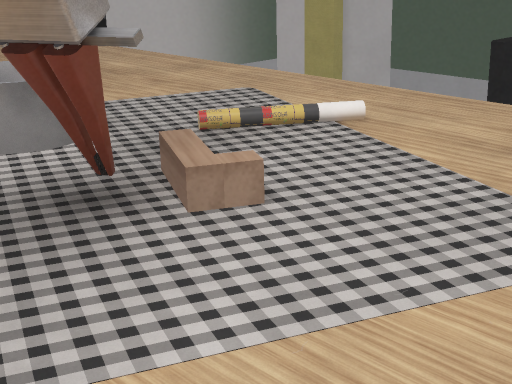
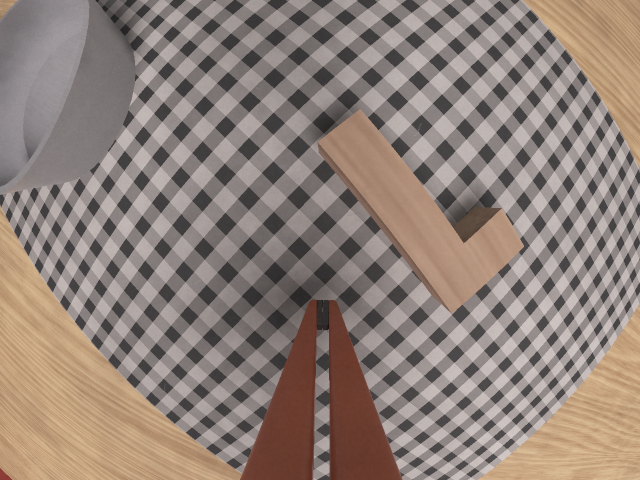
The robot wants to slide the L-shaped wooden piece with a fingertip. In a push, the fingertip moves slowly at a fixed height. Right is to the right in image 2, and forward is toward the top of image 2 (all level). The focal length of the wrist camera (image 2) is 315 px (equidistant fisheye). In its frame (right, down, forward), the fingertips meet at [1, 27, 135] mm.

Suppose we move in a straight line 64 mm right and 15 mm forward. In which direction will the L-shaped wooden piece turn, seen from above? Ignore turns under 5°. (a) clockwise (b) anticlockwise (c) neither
b
